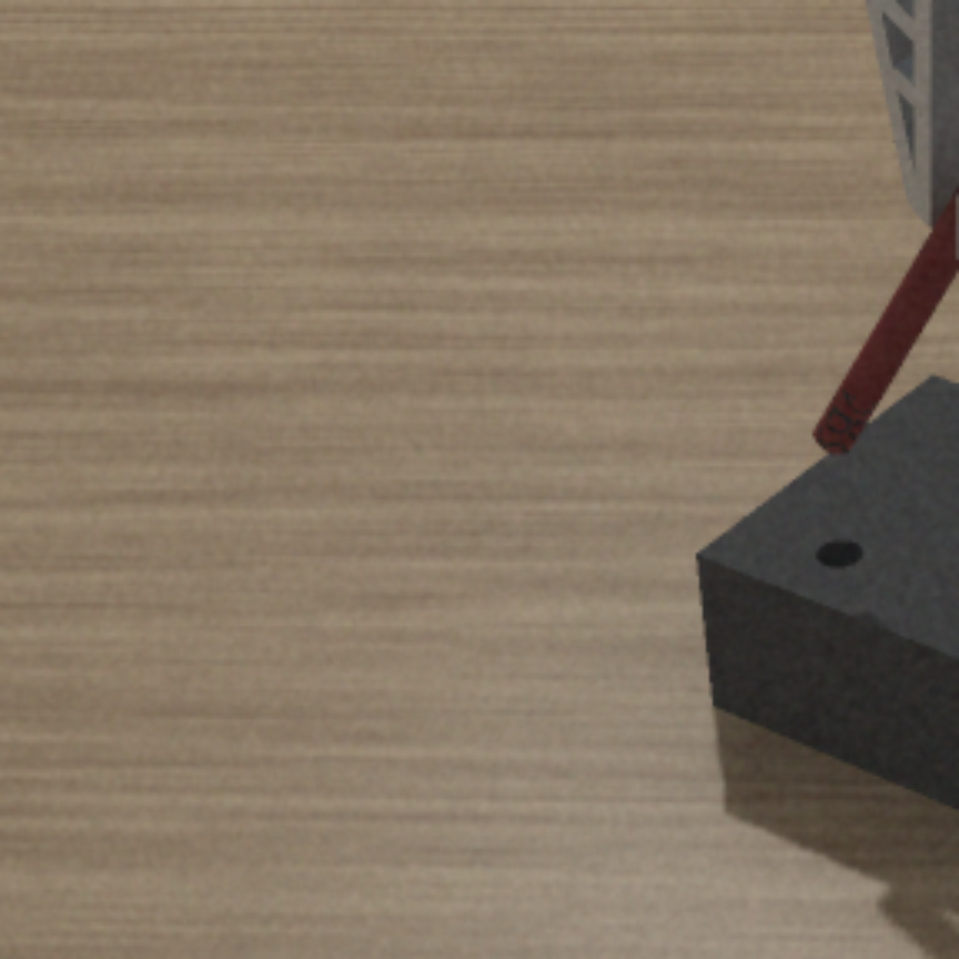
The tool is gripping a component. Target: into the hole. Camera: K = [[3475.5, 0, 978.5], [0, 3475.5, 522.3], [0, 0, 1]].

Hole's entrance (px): (839,553)
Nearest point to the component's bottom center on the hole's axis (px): (830,442)
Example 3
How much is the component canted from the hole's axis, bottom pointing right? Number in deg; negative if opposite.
-29
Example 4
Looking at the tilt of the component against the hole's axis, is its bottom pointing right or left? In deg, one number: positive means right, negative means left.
-29
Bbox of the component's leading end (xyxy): [811, 427, 849, 457]
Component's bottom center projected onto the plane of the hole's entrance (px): (839,553)
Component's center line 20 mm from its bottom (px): (902,321)
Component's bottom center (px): (830,442)
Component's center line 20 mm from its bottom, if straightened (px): (819,302)
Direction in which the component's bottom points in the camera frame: [-0.45, 0.71, 0.54]
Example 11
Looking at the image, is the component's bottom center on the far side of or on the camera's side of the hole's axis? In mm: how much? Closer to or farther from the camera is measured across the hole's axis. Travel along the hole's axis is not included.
0 mm
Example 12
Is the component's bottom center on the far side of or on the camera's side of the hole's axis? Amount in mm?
0 mm
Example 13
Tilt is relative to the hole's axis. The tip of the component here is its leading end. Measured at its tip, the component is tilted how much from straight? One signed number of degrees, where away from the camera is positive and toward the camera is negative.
+5°
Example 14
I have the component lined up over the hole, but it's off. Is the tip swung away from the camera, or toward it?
Away from the camera.
